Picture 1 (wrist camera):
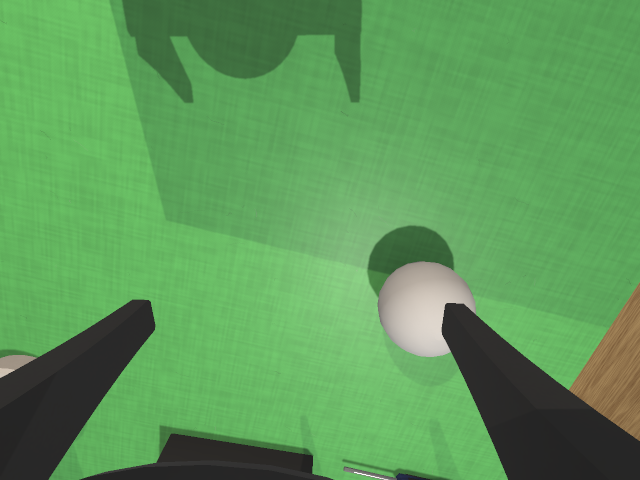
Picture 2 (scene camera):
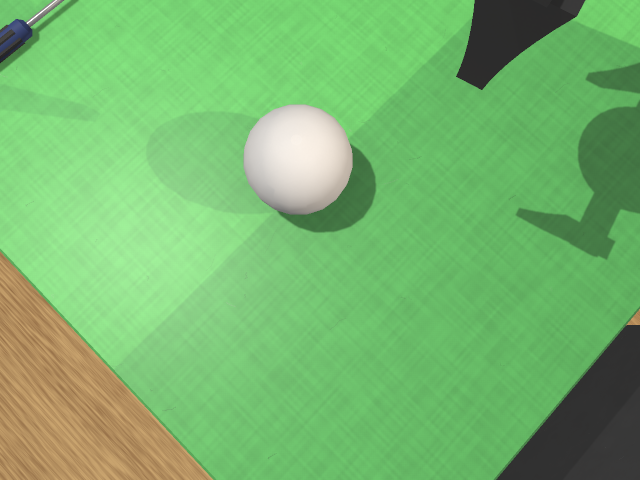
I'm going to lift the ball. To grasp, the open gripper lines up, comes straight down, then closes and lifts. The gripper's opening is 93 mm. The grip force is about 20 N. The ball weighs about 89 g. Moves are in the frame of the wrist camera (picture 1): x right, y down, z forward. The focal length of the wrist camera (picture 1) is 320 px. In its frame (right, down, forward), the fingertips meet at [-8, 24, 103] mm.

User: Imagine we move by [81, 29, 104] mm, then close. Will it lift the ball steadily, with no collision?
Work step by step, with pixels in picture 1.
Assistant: Open fingertips: [362, 321] and [507, 323]
Their height above the table: 55 mm
Way in: clear.
The fingers overlap it by 11 mm from their tips.
They meet a corner or a slope.
That's too steep for friction to hold.
Answer: No.
